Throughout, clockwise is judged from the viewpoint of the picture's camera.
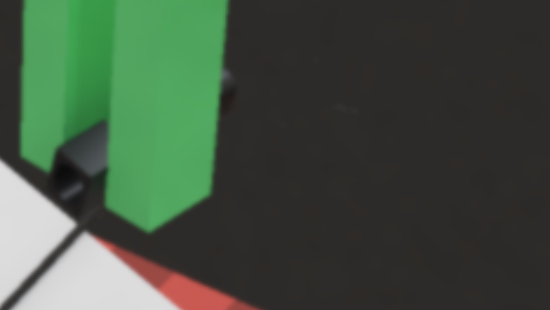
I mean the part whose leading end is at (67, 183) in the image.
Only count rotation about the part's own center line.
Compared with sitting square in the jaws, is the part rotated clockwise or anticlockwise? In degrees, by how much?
Clockwise, 14 degrees

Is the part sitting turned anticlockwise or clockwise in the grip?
Clockwise
